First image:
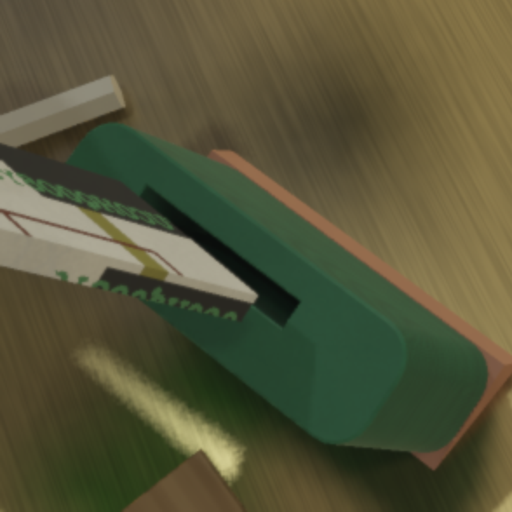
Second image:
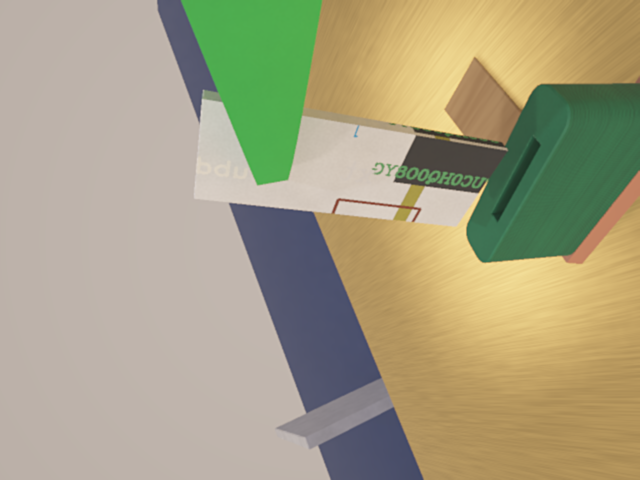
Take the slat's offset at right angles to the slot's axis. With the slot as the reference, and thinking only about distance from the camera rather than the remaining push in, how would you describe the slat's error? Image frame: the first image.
Closer to the camera than the target
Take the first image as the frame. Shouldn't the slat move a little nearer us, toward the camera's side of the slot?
No
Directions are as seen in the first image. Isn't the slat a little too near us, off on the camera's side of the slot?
Yes
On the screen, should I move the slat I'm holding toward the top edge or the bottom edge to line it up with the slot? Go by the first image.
top
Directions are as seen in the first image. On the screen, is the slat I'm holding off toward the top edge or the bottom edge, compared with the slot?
bottom
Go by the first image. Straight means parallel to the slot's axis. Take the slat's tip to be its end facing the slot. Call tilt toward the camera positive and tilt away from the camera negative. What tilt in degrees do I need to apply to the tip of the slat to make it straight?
-10.1°
